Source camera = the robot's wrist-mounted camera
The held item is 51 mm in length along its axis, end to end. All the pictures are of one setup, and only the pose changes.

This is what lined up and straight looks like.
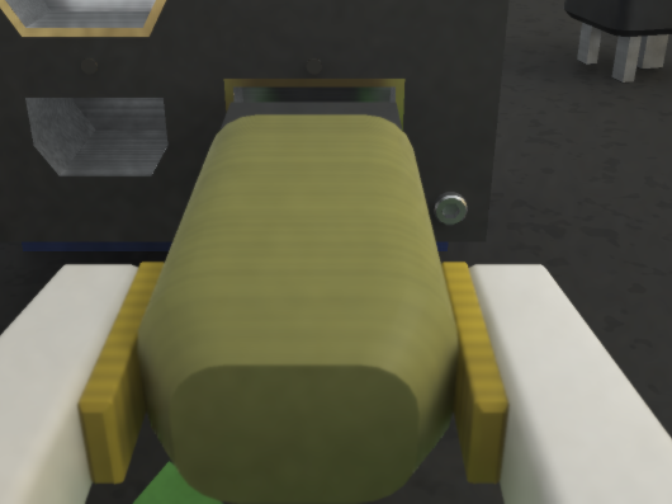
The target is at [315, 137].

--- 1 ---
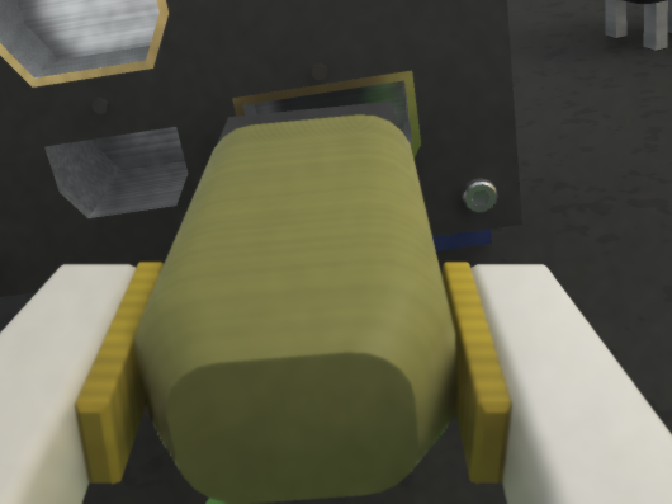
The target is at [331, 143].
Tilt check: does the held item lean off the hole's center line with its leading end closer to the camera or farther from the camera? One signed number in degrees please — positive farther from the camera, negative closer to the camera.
0
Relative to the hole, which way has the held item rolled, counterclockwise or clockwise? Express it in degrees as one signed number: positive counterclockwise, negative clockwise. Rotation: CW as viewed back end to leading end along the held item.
-3
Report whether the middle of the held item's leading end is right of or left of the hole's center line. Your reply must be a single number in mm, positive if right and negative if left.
-2
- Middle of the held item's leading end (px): [316, 158]
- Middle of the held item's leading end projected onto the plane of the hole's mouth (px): [317, 148]
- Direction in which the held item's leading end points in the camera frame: [0.01, -0.41, 0.91]

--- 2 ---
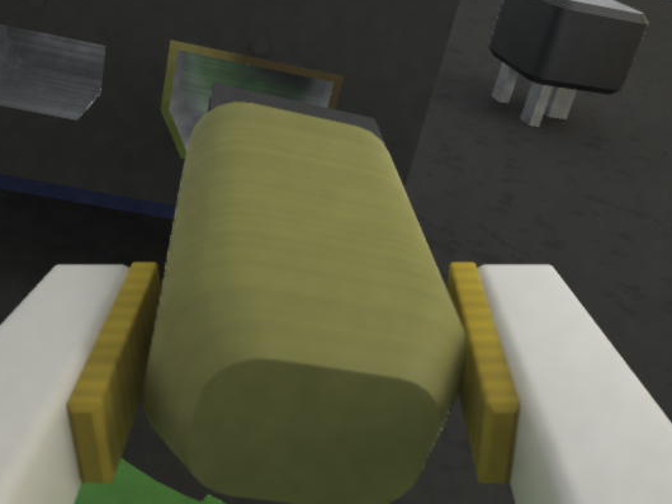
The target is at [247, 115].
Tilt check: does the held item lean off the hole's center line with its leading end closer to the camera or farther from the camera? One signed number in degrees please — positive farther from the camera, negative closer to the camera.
0
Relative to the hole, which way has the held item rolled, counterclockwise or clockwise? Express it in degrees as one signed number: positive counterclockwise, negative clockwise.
-2
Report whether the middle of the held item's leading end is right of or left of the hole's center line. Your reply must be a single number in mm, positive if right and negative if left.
5
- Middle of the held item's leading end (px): [282, 149]
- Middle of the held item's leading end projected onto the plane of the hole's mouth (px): [283, 122]
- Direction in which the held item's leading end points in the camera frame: [-0.10, -0.44, 0.89]

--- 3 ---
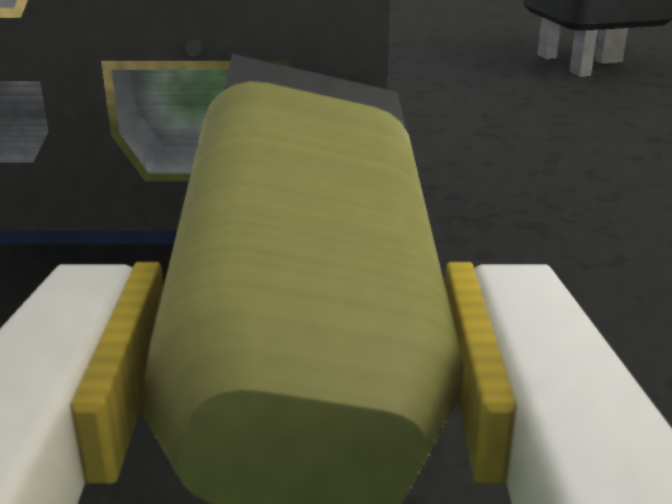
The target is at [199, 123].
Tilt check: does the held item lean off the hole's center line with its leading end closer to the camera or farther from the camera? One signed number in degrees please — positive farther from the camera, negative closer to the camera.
-7
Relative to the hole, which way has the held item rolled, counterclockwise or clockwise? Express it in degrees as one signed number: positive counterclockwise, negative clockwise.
-15
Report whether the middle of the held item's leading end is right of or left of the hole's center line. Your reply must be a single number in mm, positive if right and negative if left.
12
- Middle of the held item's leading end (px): [303, 120]
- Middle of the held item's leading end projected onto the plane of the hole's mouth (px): [304, 112]
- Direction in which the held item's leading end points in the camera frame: [-0.03, -0.54, 0.84]

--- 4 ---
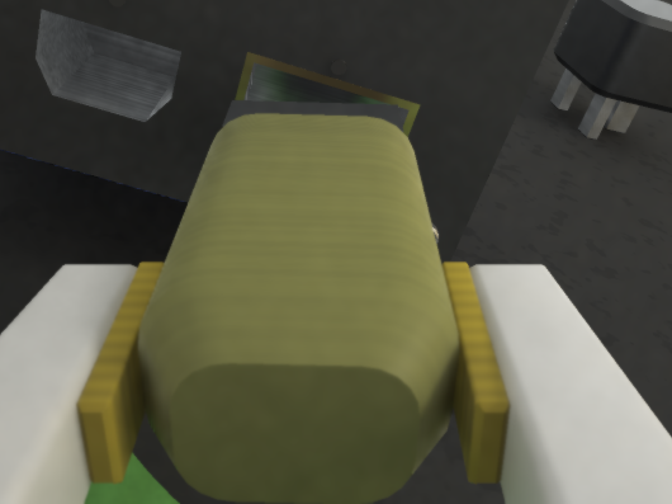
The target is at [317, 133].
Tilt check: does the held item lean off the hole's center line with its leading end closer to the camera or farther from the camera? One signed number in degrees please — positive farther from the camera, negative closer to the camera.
3
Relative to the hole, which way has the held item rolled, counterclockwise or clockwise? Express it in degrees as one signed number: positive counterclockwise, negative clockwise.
15
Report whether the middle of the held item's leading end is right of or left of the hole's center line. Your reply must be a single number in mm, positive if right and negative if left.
0
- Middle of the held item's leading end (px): [314, 152]
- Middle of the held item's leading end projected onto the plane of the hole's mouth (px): [316, 134]
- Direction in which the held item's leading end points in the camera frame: [0.00, -0.43, 0.90]

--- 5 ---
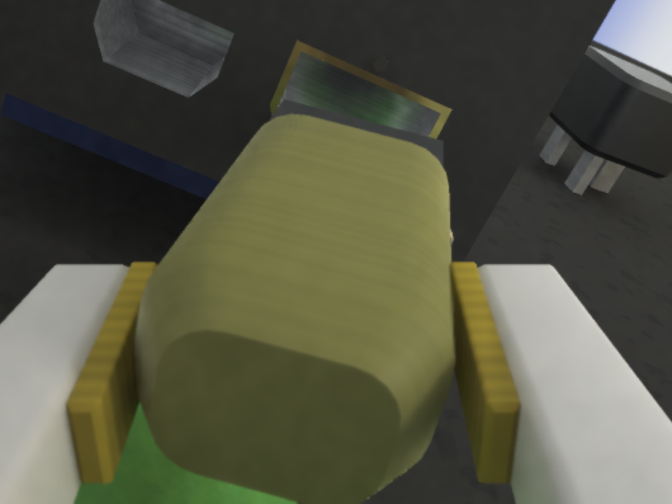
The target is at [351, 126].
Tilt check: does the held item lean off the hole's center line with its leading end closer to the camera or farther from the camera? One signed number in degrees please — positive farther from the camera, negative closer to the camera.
2
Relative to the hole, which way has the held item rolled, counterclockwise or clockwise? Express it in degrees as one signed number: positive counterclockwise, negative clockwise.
11
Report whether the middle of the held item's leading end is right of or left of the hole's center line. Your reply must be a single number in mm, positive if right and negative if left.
0
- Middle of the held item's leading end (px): [350, 168]
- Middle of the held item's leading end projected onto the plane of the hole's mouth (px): [353, 138]
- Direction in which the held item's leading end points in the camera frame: [0.12, -0.37, 0.92]

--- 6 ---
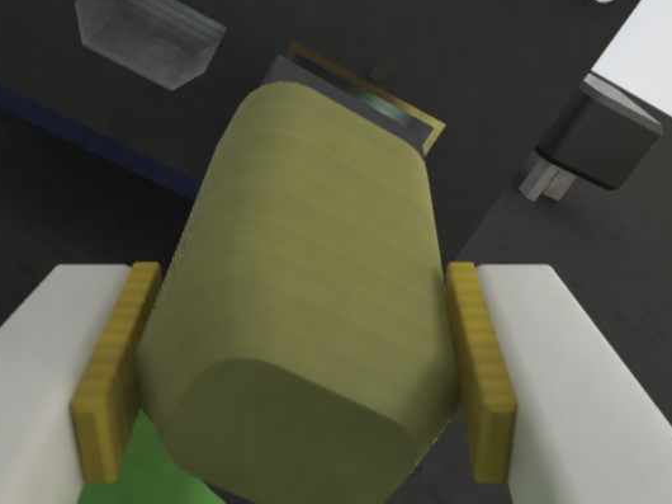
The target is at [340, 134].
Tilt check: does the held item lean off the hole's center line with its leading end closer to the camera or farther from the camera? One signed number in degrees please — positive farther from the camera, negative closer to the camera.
-3
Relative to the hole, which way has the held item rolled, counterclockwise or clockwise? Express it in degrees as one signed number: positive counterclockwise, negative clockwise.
-1
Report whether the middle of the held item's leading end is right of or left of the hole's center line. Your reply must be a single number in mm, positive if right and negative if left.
-2
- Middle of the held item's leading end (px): [323, 137]
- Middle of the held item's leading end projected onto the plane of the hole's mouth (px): [324, 119]
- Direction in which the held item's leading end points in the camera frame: [0.03, -0.48, 0.87]

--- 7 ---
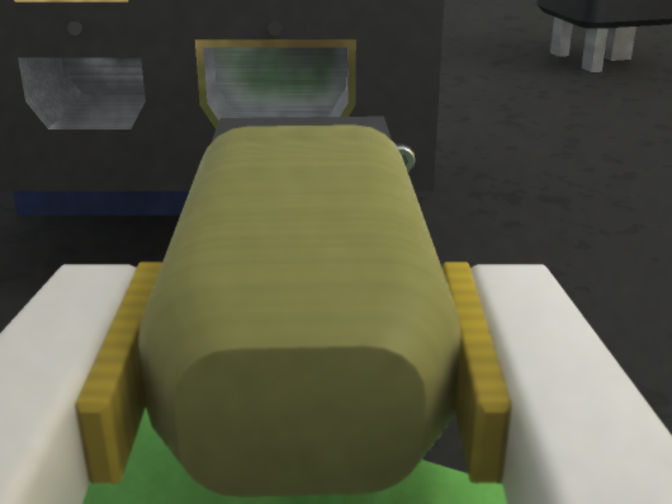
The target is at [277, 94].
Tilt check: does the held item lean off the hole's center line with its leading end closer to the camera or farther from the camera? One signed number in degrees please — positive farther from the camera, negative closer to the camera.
3
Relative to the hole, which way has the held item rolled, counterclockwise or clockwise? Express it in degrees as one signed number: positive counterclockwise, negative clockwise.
0
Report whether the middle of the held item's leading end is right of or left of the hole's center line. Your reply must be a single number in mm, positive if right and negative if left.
5
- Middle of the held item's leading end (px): [303, 167]
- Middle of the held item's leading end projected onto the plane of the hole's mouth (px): [308, 118]
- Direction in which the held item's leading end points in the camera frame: [-0.04, -0.38, 0.93]
